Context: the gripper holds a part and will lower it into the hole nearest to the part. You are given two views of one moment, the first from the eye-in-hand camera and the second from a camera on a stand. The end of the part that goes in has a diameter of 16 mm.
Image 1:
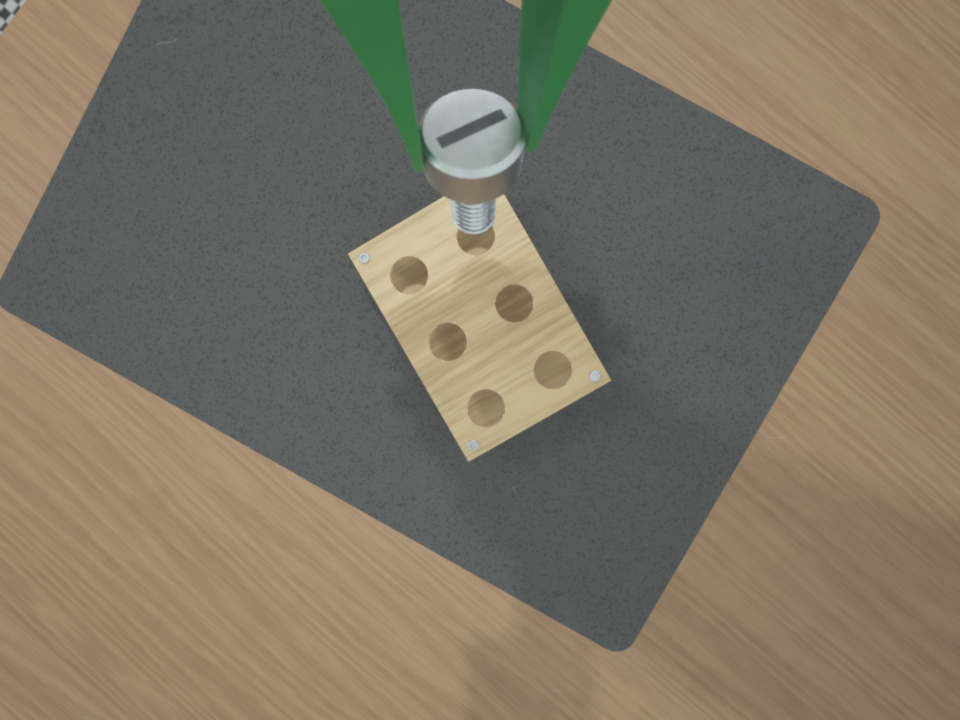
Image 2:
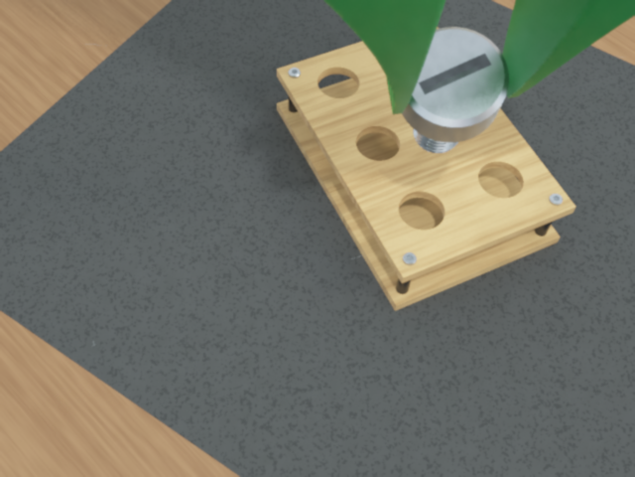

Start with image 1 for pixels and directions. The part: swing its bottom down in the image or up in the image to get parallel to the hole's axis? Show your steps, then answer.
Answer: Bottom at (473, 216)
30 mm back along its center line: (472, 160)
If it were straight, that would be at (469, 189)
The difference has a component of 31.5 px up in the image
At about 3.35 px/mm, that's 31.5 / 3.35 = 9.4 mm
Its rear end leans asin(9.4 / 30) = 18° that way, so its bottom points down in the image
=> up
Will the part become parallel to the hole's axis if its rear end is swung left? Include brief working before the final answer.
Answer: Bottom at (473, 216)
30 mm back along its center line: (472, 160)
If it were straight, that would be at (469, 189)
The difference has a component of 3.2 px right
At about 3.31 px/mm, that's 3.2 / 3.31 = 1.0 mm
Its rear end leans asin(1.0 / 30) = 2° that way, so its bottom points left
=> yes
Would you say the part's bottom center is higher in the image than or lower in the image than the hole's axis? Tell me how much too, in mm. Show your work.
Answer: Bottom at (473, 216), hole at (475, 235)
Gap along the axis ≈ 41.9 mm
Pushed straight in, it lands at (478, 240)
Its miss has a component of 4.8 px down in the image
Scale that way ≈ 2.26 px/mm
Offset = 4.8 / 2.26 = 2.1 mm
=> lower, 2.1 mm
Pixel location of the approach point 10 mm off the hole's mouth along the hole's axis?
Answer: (474, 230)
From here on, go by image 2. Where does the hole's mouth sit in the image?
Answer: (421, 210)
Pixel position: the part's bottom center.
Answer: (436, 132)
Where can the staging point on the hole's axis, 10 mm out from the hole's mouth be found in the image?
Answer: (425, 194)
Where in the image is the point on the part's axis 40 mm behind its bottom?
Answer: (453, 78)
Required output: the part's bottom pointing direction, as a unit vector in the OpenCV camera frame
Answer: [0.02, 0.25, 0.97]
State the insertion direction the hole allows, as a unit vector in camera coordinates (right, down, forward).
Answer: [-0.04, 0.54, 0.84]
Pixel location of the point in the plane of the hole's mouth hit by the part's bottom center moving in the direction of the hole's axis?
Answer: (418, 205)
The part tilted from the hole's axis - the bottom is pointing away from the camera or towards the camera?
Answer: away
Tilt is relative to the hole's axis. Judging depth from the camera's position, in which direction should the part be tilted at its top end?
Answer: Away from the camera's position
